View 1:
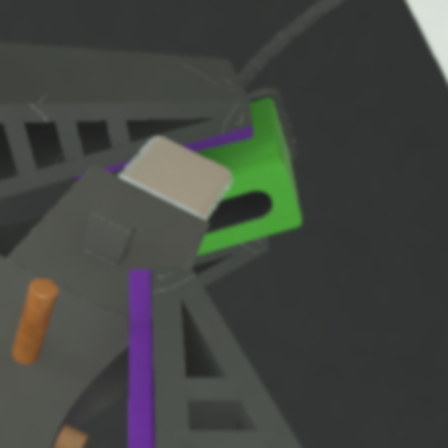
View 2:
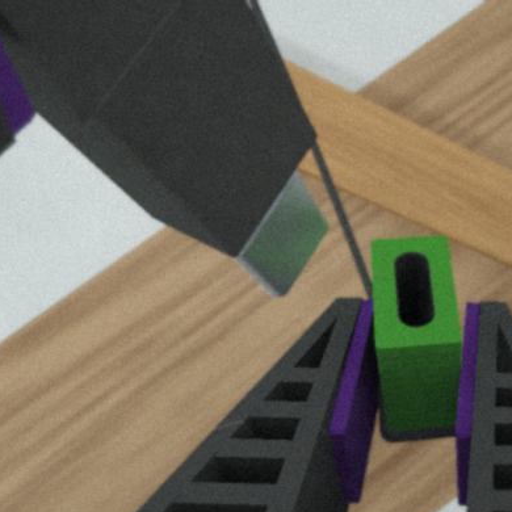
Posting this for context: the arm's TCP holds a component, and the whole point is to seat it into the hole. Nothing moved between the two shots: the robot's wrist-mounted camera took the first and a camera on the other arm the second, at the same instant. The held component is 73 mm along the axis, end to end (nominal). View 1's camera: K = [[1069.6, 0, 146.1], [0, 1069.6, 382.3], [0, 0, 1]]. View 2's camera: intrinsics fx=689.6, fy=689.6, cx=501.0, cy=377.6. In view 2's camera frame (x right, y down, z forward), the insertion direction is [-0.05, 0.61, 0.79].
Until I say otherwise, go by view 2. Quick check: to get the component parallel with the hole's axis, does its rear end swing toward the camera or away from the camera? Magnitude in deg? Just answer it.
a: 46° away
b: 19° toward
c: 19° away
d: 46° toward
c
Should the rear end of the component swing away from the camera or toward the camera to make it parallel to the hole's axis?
Away
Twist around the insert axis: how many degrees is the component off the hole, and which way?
36°, clockwise
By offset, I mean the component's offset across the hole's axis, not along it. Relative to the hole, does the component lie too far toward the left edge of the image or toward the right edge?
It lies too far toward the left edge.
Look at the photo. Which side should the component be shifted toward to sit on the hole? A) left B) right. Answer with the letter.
B
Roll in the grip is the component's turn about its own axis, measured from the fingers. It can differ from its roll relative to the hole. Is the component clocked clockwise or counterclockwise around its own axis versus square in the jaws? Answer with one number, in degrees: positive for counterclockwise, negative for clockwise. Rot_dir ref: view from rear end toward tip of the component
-17
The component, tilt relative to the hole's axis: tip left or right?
Right
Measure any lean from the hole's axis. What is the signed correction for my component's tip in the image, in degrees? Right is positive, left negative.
-11°
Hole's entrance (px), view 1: [223, 214]
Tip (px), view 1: [191, 160]
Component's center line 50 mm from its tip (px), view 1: [42, 350]
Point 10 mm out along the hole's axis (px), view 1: [227, 249]
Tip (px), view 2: [299, 257]
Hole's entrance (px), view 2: [413, 287]
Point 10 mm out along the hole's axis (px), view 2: [410, 238]
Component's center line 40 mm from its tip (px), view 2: [138, 51]
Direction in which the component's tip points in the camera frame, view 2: [0.07, 0.28, 0.96]
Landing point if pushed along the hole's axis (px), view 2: [309, 298]
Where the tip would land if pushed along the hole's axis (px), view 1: [190, 133]
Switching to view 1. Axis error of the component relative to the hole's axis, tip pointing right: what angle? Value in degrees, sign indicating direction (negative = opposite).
21
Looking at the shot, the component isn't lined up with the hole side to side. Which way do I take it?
Right
